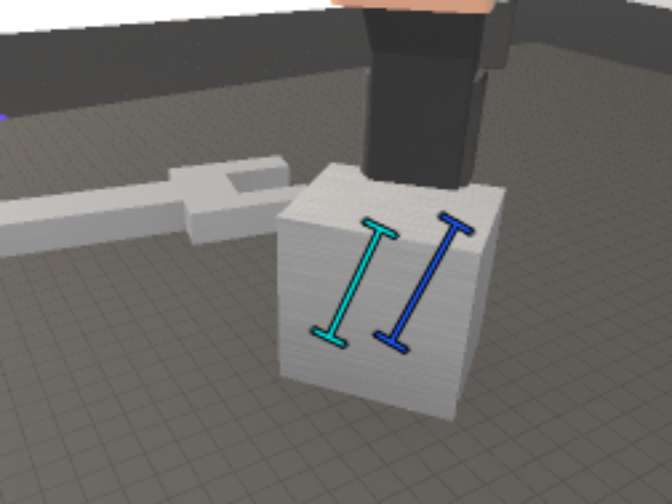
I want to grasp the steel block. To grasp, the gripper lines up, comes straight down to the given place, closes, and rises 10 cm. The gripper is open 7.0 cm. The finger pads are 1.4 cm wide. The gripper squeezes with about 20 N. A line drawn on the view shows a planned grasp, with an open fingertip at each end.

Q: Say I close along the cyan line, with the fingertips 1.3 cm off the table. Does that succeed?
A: No.
